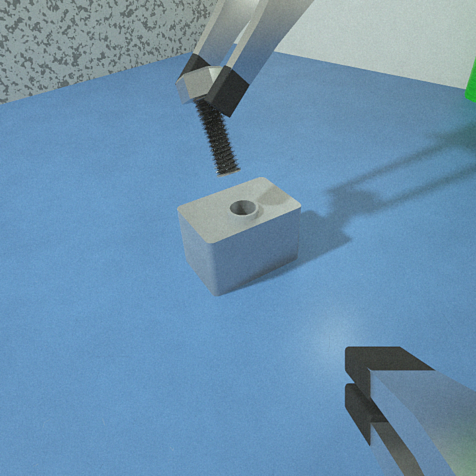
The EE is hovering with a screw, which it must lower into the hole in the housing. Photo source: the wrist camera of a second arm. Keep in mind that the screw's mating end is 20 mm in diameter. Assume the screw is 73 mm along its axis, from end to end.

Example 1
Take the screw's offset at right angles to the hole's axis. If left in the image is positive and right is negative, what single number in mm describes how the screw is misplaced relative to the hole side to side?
+9 mm
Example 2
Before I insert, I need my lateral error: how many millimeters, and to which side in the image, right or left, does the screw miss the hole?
9 mm, left
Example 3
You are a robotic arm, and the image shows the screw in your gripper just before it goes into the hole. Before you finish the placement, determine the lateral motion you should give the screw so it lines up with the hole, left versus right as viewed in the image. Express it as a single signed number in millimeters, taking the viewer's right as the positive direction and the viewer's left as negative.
+9 mm
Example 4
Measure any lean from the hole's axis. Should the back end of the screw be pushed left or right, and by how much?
Right, 13°
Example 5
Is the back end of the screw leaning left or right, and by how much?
Left, 13°
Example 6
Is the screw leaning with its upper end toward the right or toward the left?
Its upper end is leaning toward the left.
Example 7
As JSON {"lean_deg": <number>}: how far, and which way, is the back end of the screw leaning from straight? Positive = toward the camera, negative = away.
{"lean_deg": -25}
